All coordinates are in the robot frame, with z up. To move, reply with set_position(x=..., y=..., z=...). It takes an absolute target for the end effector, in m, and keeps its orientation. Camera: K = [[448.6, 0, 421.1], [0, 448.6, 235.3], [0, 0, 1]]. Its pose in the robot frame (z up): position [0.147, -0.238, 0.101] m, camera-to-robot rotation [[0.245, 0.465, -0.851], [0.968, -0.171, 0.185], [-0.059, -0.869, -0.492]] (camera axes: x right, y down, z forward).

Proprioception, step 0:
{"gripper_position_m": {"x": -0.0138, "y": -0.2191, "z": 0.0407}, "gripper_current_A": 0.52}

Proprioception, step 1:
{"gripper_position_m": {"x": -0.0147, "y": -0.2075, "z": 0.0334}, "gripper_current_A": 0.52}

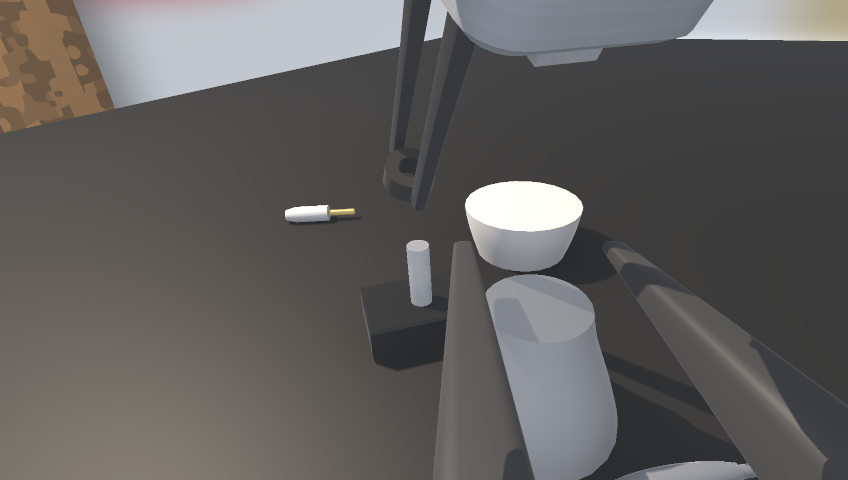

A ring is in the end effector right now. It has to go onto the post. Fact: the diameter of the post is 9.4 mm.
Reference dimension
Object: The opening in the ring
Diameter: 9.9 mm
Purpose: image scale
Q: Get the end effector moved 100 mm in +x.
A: set_position(x=0.0853, y=-0.2075, z=0.0334)
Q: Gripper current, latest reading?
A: 0.52 A
